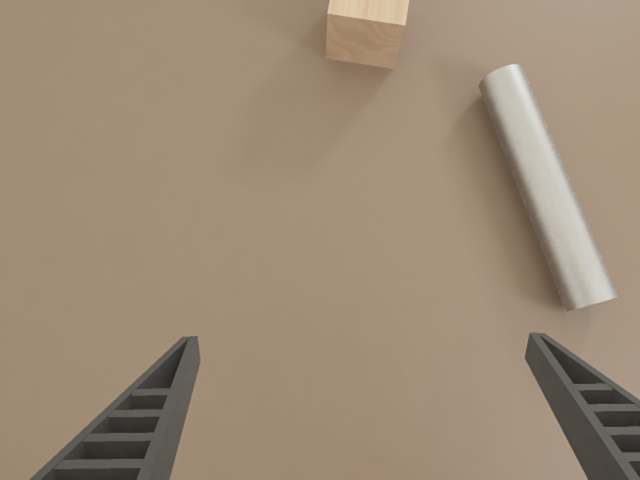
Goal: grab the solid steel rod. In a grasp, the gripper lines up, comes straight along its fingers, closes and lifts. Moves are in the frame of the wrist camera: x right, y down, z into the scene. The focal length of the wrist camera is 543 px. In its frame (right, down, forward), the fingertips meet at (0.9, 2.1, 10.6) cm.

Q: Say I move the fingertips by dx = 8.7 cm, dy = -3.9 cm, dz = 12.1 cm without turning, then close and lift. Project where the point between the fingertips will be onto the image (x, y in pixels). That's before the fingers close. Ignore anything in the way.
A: (549, 196)

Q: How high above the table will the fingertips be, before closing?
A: 1.5 cm

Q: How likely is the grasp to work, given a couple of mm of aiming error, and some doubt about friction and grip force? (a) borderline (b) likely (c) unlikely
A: a
